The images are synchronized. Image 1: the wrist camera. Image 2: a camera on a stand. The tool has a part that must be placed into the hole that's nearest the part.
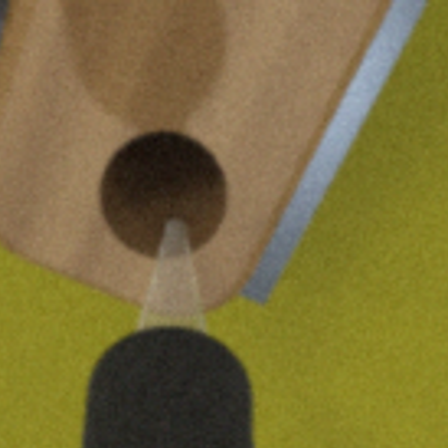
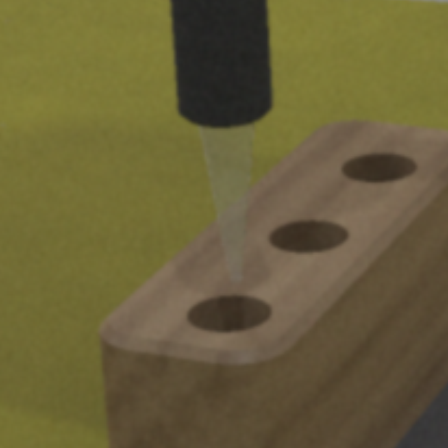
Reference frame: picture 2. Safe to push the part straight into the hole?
Yes. It's lined up and straight, so push it straight in.
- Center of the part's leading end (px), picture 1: [175, 227]
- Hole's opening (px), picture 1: [163, 197]
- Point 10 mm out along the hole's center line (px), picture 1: [161, 248]
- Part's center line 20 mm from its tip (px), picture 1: [171, 340]
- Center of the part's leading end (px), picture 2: [236, 279]
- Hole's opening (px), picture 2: [229, 313]
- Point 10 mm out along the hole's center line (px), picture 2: [225, 256]
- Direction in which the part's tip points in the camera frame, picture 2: [0.03, 0.93, 0.37]
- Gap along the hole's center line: 5.9 mm
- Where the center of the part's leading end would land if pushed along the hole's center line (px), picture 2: [238, 313]
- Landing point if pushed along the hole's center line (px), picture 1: [177, 198]
